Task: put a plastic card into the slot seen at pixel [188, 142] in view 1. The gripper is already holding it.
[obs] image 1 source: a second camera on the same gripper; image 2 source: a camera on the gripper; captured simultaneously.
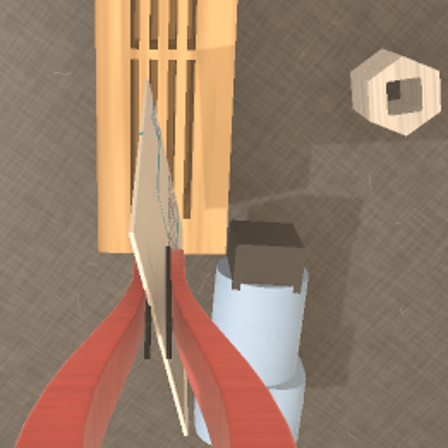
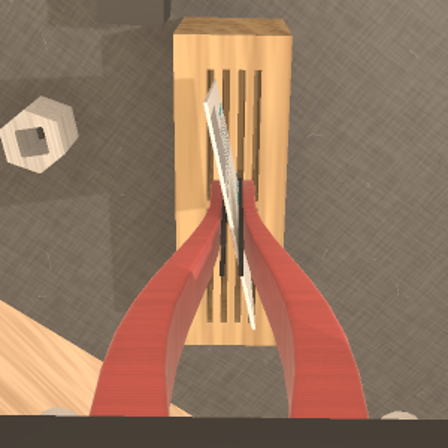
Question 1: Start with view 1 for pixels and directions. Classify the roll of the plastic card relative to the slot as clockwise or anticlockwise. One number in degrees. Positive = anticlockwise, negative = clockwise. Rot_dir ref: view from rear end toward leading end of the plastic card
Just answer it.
13
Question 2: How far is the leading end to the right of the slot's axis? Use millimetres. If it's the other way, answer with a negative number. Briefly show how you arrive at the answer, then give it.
Leading end at (165,156), slot at (188,142)
Gap along the axis ≈ 16.0 mm
Pushed straight in, it lands at (164,144)
Its miss has a component of 23.8 px to the left
Scale that way ≈ 2.93 px/mm
Offset = 23.8 / 2.93 = 8.1 mm
So: -8.1
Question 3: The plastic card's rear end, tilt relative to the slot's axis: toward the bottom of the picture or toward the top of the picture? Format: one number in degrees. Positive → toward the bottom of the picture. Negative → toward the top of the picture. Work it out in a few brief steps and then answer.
Leading end at (165,156)
50 mm back along its center line: (163,244)
If it were straight, that would be at (165,211)
The difference has a component of 33.7 px toward the bottom of the picture
At about 3.75 px/mm, that's 33.7 / 3.75 = 9.0 mm
Its rear end leans asin(9.0 / 50) = 10° that way, so its leading end points toward the top of the picture
So: 10
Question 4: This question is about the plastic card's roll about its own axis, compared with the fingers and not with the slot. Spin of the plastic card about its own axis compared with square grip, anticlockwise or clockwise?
anticlockwise
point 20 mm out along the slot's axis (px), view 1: (191,158)
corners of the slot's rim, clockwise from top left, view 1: (186,59), (195,60), (190,218), (182,218)
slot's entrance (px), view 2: (210,137)
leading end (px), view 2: (230,149)
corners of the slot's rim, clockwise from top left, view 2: (206,69), (214,69), (213,200), (206,200)
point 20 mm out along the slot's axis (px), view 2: (208,155)
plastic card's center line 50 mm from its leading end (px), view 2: (229,181)
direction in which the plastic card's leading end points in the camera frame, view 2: [-0.01, -0.10, 0.99]
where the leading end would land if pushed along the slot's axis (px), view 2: (230,135)
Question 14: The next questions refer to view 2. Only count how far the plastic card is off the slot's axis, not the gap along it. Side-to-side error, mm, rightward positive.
8.0 mm
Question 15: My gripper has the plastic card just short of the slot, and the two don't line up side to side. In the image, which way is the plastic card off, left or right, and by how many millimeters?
Right, 8.0 mm
